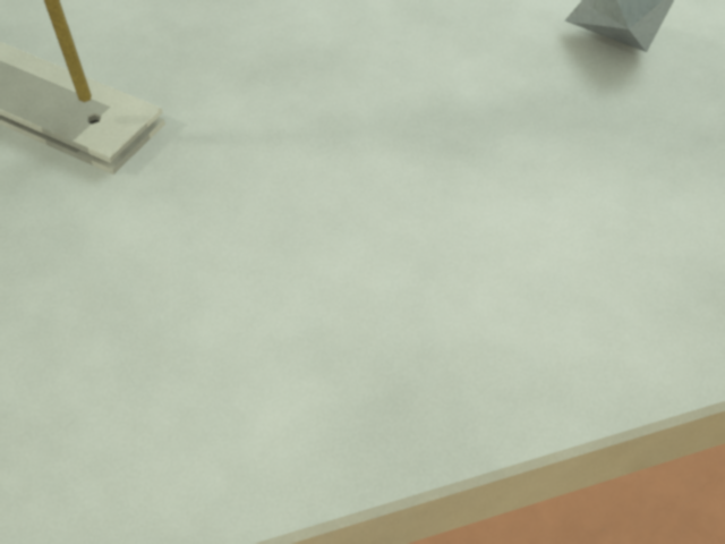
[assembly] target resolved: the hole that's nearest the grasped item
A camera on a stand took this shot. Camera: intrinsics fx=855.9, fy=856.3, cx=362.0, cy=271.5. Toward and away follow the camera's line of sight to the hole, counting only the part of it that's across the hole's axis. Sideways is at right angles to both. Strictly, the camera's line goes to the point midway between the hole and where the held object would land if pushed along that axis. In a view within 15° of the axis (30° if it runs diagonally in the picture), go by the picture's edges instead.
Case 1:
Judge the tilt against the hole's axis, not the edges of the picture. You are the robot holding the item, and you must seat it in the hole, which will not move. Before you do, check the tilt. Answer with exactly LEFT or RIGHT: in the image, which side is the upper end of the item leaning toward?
LEFT

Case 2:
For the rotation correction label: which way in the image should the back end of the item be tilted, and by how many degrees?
Right, 3°

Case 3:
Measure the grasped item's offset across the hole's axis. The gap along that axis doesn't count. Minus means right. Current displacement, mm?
0.6 mm

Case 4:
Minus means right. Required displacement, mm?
-0.6 mm
